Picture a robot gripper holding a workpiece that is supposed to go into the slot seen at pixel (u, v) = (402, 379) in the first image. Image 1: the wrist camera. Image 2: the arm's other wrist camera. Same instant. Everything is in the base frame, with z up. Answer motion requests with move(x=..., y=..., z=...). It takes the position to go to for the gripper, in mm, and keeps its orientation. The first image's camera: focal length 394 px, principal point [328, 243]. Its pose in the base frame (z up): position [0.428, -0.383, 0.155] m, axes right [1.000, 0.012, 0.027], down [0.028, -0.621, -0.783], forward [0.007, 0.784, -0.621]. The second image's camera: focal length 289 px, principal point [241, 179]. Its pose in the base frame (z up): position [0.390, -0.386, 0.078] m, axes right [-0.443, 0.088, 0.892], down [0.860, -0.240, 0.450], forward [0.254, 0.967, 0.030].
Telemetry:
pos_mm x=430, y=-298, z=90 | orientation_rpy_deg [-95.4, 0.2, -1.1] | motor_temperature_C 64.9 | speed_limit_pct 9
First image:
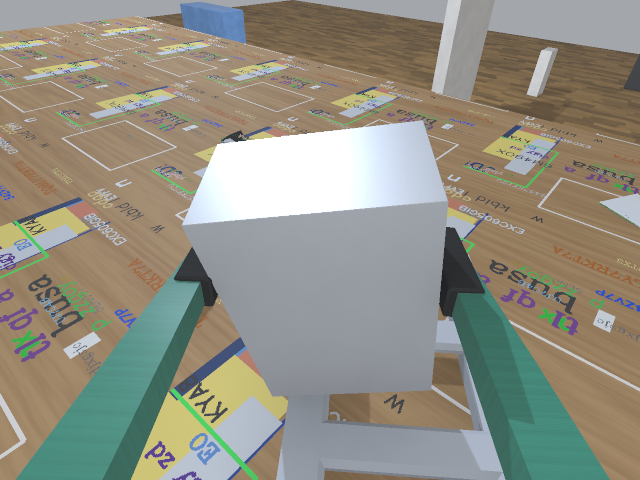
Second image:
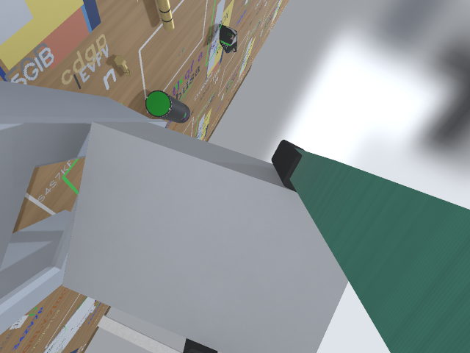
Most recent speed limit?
9%

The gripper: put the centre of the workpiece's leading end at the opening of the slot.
move(x=449, y=-300, z=77)
